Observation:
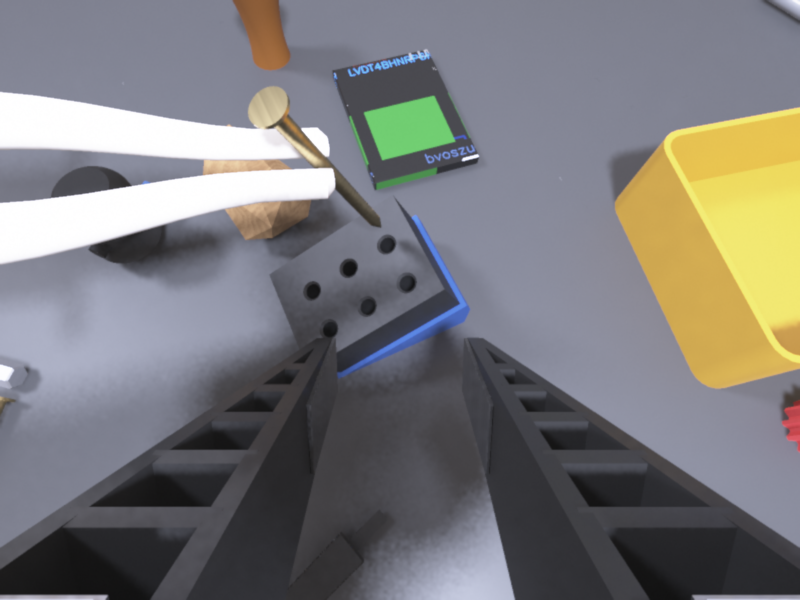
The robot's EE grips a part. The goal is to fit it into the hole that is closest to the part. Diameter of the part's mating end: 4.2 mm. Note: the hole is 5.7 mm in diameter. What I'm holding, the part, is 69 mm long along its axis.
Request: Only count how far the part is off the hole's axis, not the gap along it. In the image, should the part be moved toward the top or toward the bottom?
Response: Bottom
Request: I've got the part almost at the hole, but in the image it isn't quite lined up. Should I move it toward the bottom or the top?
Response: bottom
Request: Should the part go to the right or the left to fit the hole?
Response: It should go to the left.
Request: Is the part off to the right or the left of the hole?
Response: It's off to the right.
